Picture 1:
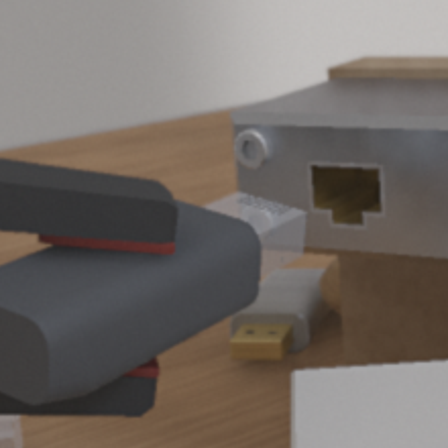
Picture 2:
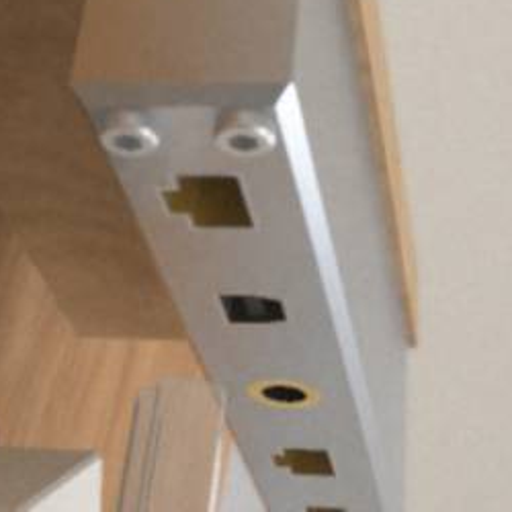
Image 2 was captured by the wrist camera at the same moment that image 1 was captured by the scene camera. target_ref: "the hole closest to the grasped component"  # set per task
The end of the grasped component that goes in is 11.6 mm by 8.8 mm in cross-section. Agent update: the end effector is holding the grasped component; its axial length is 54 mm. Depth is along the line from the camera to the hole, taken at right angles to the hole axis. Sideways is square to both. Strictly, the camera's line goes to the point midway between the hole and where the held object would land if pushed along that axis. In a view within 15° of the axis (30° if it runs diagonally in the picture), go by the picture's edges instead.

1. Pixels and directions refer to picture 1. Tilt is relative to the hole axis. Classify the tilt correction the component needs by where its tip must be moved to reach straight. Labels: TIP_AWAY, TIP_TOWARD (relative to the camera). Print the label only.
TIP_AWAY
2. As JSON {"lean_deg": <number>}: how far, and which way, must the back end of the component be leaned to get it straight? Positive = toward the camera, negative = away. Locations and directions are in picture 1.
{"lean_deg": 3.5}
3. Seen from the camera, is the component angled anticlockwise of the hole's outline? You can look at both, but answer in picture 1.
No
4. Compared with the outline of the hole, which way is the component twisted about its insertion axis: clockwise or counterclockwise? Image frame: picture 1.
It's twisted clockwise.
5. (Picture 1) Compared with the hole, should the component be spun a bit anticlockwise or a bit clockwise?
anticlockwise
